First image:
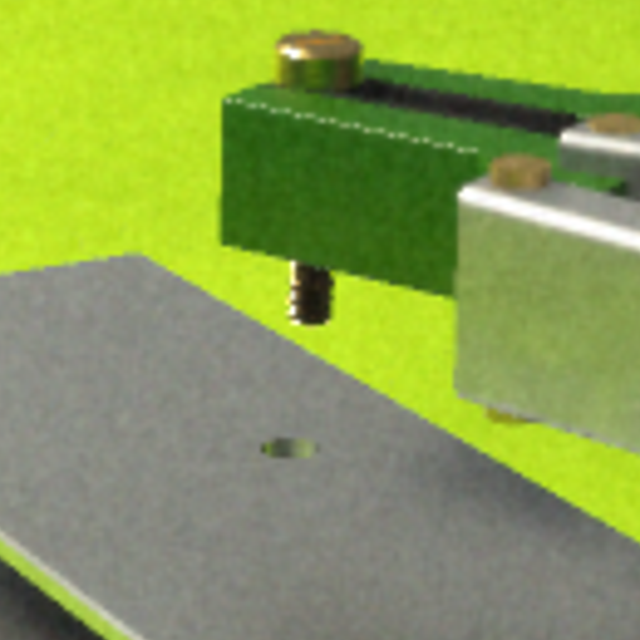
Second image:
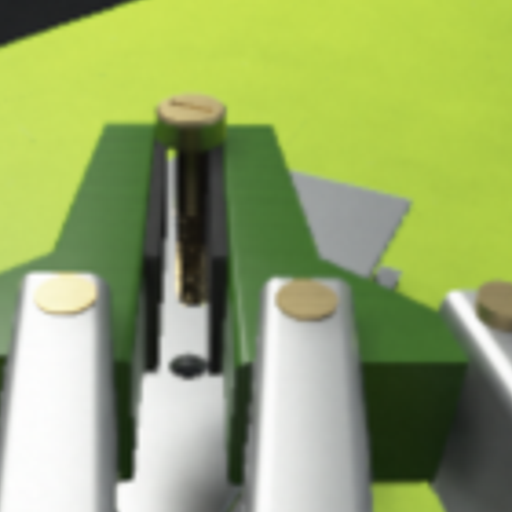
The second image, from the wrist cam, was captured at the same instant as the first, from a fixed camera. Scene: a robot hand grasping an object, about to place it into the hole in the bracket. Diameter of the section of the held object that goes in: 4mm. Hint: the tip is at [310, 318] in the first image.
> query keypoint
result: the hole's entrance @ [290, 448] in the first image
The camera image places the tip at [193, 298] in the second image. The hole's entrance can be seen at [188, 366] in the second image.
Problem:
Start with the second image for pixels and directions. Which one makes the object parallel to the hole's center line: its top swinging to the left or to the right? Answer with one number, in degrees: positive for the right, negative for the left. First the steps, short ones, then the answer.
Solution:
Tip at [193, 298]
20 mm back along its center line: [191, 149]
If it were straight, that would be at [196, 147]
The difference has a component of 4.9 px to the left
At about 9.31 px/mm, that's 4.9 / 9.31 = 0.5 mm
Its top leans asin(0.5 / 20) = 1° that way, so its tip points to the right
=> 1
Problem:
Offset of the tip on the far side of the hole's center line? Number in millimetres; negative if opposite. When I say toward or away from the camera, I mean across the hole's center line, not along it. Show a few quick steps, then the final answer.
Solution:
The second image: tip at [193, 298], hole at [188, 366]
The first image: tip at [310, 318], hole at [290, 448]
Let g be the gap along the axis, d the offset away from the second image's camera, and s the offset to the right in the second image
s ≈ 0.4 mm
In the second image it looks 8.2 mm out along the axis: 0.76 g + 0.65 d = 8.2
In the first image it looks 1.5 mm across the axis (right is positive): -0.83 d + 0.56 s = 1.5
Solving: g = 12.1 mm, d = -1.5 mm
=> -1.5
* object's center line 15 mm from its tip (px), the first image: [315, 154]
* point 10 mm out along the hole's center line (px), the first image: [292, 339]
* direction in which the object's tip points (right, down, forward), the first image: [-0.05, 0.97, 0.24]
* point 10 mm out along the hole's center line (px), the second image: [189, 304]
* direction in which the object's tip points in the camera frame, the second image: [0.02, 0.86, 0.50]
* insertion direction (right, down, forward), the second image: [-0.01, 0.88, 0.48]
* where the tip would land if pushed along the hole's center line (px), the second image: [191, 374]
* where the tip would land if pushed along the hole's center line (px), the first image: [307, 450]
